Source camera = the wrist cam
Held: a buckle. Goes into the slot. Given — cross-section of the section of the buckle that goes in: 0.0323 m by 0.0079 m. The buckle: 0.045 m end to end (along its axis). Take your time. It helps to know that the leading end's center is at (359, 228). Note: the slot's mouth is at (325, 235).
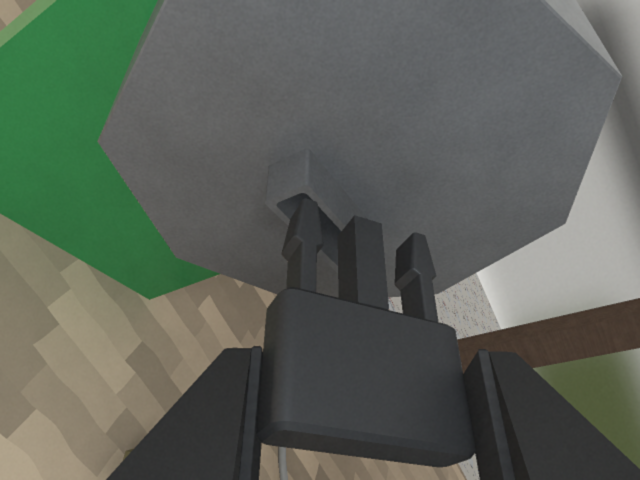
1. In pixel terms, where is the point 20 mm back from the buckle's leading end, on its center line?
(363, 310)
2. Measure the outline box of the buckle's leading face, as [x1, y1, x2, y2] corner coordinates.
[289, 197, 426, 254]
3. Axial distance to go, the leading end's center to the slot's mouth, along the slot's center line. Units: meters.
0.010 m
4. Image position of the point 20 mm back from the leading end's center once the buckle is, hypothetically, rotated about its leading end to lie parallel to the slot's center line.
(363, 310)
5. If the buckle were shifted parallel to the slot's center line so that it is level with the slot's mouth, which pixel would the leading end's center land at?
(357, 194)
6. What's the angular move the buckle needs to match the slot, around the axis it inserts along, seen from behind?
34 degrees clockwise
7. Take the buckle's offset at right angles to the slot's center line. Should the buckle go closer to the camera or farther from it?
Farther
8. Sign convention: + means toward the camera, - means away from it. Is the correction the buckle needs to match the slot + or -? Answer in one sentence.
The correction is -.
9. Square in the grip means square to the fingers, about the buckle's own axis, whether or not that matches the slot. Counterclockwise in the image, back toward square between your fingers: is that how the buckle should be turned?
Yes
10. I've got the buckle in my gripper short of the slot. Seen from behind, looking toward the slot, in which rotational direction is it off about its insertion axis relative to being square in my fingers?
Clockwise
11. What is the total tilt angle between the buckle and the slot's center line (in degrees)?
0
